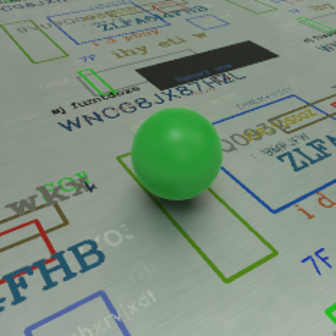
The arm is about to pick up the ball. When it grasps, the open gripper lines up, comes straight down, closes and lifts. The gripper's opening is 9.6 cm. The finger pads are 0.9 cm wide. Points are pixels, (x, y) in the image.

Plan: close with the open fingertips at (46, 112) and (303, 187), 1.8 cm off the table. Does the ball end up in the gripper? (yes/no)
yes
